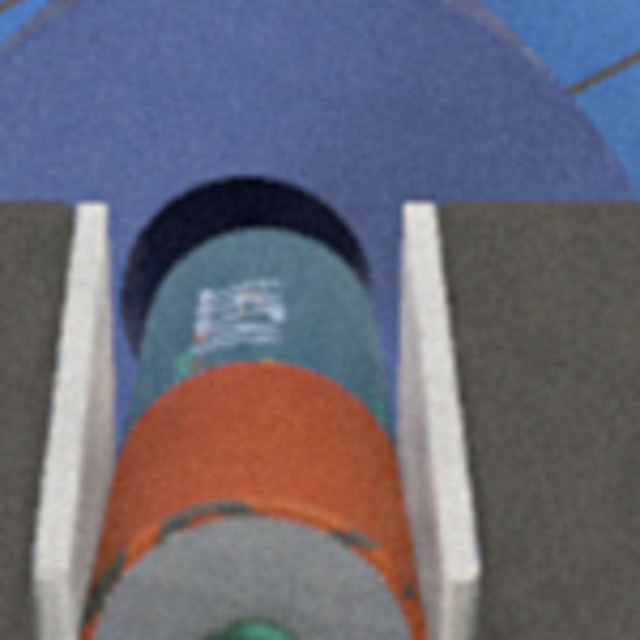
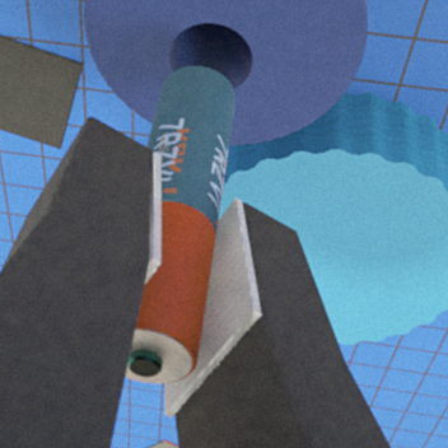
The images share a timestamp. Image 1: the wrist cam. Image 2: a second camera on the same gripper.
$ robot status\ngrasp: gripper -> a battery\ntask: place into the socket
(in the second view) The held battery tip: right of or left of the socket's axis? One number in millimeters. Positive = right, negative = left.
-0.7
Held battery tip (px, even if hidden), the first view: (262, 342)
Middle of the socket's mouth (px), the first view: (246, 301)
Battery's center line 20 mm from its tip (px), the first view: (258, 457)
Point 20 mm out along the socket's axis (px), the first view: (241, 399)
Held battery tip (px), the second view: (198, 95)
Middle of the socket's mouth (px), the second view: (210, 59)
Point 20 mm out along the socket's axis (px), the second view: (193, 147)
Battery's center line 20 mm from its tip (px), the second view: (178, 195)
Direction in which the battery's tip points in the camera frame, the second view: [0.15, -0.73, 0.67]
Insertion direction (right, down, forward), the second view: [0.15, -0.73, 0.67]
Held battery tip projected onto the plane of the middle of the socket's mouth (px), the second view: (206, 57)
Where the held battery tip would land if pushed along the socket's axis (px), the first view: (263, 300)
